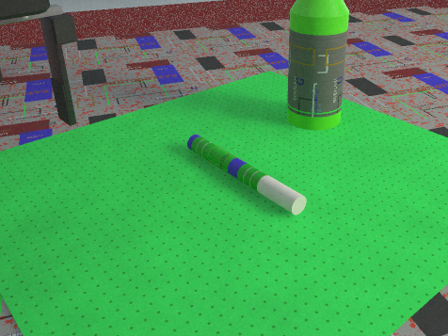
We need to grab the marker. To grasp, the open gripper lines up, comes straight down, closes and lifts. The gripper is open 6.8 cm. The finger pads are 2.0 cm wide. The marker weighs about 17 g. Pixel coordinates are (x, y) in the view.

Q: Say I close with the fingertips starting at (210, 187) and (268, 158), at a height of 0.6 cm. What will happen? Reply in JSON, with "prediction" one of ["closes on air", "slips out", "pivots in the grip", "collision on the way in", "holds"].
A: {"prediction": "holds"}
